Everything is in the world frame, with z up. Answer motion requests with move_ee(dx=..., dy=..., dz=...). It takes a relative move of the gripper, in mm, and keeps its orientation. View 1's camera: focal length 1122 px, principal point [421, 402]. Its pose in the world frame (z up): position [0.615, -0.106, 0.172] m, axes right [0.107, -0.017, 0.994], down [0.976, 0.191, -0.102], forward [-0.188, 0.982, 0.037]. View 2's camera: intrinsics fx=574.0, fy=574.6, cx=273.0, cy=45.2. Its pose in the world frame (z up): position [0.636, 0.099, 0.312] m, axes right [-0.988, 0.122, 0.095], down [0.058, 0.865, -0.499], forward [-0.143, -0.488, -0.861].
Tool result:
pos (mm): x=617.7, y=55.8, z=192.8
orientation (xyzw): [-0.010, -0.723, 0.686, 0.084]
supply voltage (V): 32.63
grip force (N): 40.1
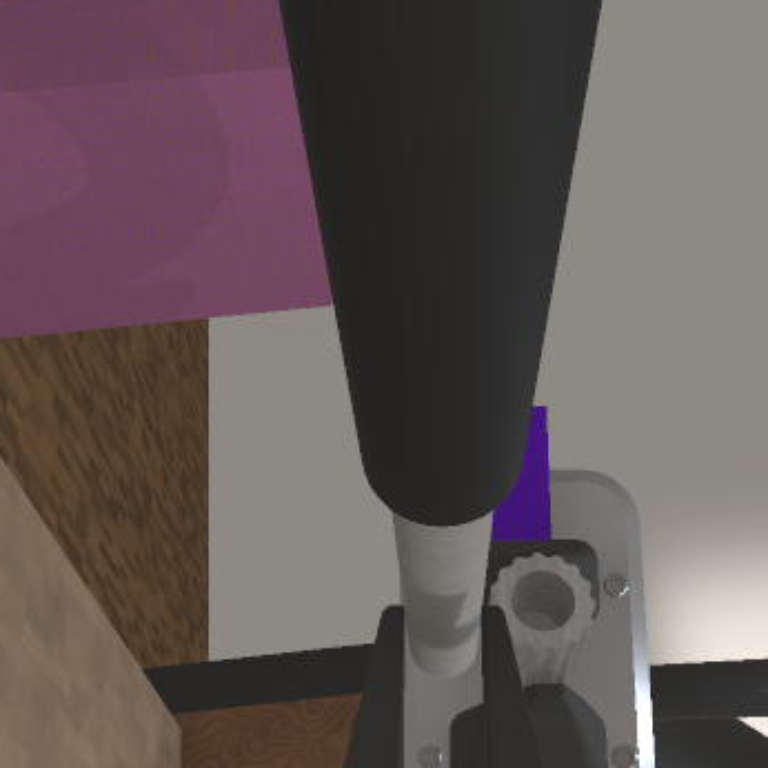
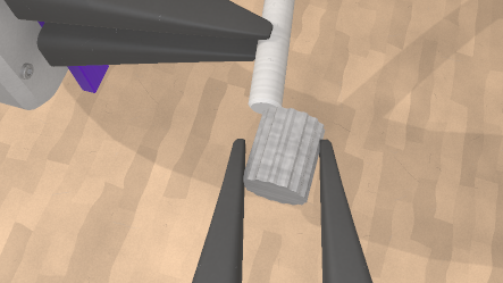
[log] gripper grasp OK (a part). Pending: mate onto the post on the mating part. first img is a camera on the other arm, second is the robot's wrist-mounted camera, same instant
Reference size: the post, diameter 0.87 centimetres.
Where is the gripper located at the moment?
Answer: x=617.7, y=55.8, z=192.8
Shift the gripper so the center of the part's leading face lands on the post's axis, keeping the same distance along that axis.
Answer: move_ee(dx=6.4, dy=-1.4, dz=-14.6)
